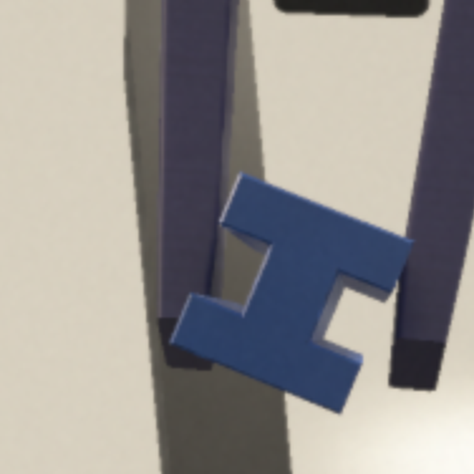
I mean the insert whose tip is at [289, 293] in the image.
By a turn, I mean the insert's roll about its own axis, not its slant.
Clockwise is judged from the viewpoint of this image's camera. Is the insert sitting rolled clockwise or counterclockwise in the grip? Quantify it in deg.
Clockwise, 17°
